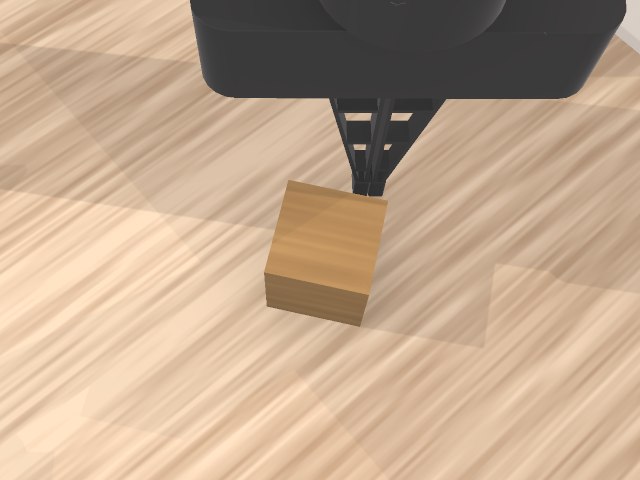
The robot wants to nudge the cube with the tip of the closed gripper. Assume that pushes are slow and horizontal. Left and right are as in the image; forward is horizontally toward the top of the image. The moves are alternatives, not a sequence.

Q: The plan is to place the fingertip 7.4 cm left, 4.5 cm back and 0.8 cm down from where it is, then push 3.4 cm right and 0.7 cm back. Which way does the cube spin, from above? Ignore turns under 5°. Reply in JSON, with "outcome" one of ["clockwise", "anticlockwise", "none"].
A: {"outcome": "anticlockwise"}

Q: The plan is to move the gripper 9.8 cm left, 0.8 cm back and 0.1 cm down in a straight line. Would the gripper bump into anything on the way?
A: No.

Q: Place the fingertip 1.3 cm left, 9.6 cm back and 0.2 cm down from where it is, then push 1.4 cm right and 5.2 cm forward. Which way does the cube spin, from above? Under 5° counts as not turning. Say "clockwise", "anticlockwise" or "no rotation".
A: anticlockwise

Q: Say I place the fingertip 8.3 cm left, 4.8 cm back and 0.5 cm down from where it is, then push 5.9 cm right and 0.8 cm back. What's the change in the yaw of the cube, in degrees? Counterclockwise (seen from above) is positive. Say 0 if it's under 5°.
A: 45

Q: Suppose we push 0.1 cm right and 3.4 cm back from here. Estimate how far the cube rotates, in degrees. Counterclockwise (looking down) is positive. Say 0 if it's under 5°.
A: -22

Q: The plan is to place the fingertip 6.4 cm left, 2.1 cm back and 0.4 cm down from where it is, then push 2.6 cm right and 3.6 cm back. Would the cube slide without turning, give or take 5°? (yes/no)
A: no

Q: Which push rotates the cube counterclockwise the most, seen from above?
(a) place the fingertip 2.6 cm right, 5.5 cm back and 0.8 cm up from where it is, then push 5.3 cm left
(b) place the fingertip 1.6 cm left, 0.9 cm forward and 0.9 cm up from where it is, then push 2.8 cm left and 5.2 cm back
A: (b)
